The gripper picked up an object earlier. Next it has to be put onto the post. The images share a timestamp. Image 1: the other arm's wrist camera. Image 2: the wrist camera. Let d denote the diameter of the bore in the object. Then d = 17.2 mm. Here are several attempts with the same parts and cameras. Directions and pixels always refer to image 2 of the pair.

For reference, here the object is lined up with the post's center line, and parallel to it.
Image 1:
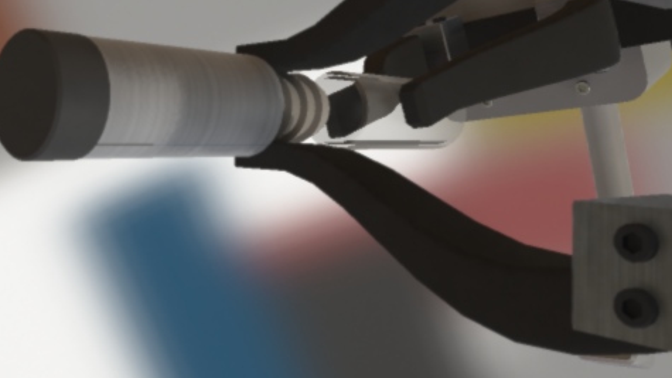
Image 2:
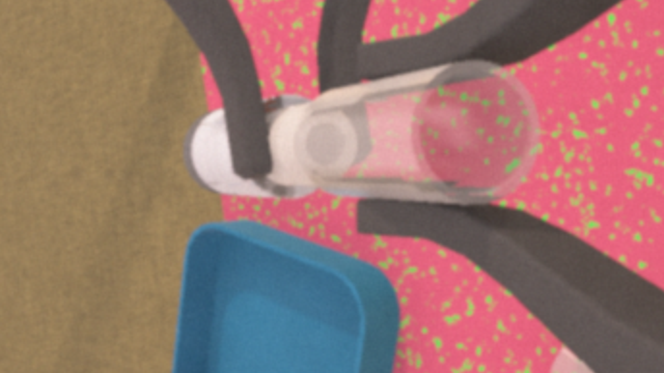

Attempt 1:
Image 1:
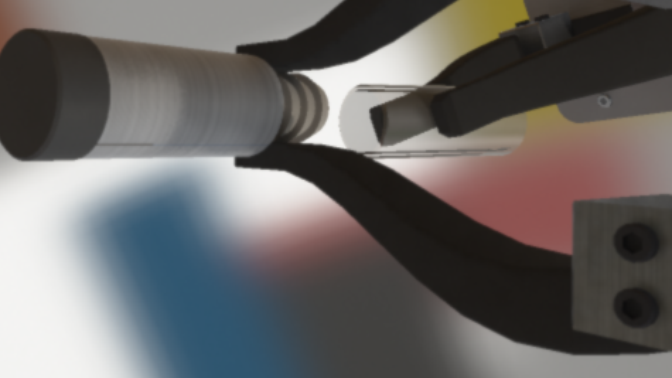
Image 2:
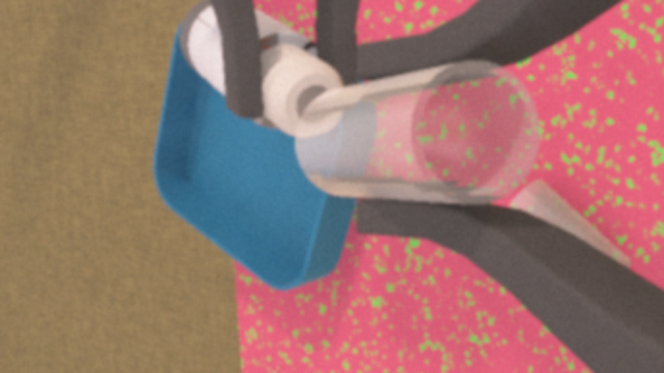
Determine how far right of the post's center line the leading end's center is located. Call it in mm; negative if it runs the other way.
-2.6

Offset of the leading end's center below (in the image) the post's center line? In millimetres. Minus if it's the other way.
0.9

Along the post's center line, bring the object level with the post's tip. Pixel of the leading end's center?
(303, 109)

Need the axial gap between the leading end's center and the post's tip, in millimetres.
24.4

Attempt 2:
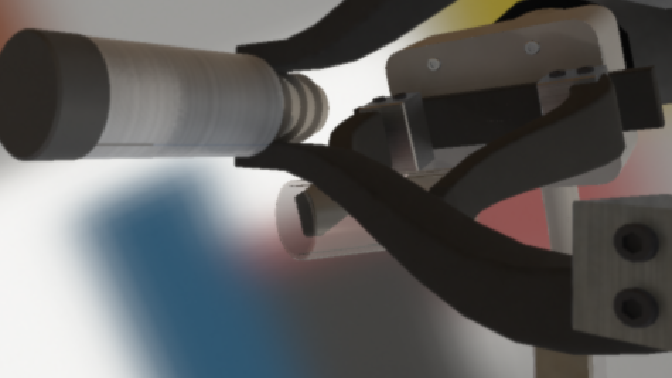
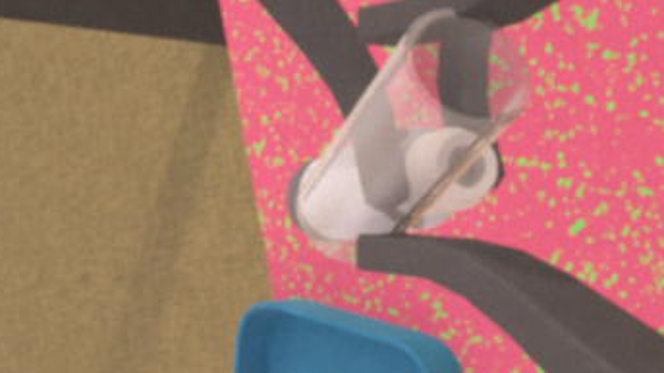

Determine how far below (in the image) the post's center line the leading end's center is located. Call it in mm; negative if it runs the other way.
4.1

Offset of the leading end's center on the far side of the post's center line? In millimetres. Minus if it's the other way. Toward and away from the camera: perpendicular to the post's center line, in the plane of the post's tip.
-27.9

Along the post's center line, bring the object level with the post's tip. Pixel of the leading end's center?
(340, 215)

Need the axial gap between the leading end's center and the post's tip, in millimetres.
3.6

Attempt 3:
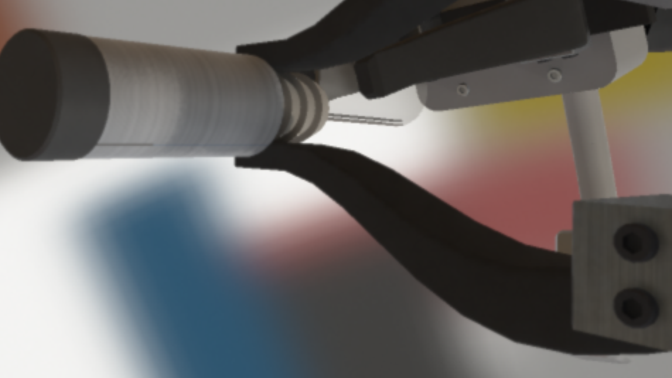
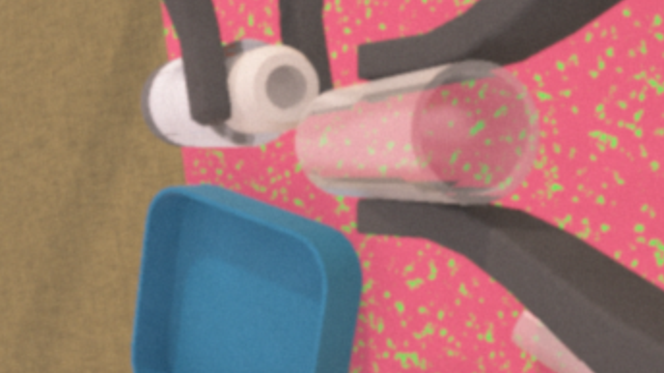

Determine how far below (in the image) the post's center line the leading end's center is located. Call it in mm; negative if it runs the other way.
11.0

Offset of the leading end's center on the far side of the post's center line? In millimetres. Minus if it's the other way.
8.4

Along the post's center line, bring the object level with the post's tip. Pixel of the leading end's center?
(331, 142)

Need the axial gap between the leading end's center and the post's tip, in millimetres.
6.9
